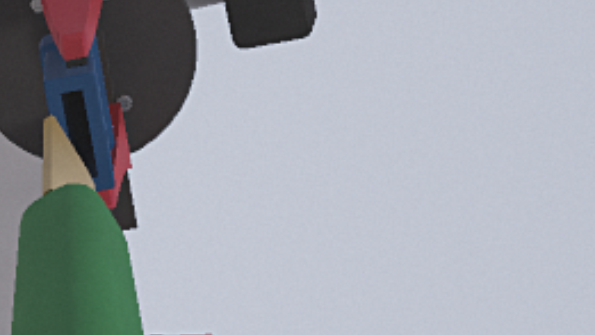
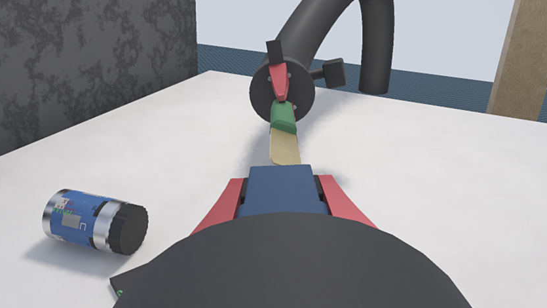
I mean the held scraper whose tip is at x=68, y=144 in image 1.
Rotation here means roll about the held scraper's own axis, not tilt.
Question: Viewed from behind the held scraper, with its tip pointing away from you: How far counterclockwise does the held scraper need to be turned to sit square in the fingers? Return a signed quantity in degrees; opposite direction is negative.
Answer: -28

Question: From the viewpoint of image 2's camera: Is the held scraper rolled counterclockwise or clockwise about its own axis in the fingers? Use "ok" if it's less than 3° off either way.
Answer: clockwise

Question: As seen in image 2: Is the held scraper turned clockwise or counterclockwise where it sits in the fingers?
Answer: clockwise
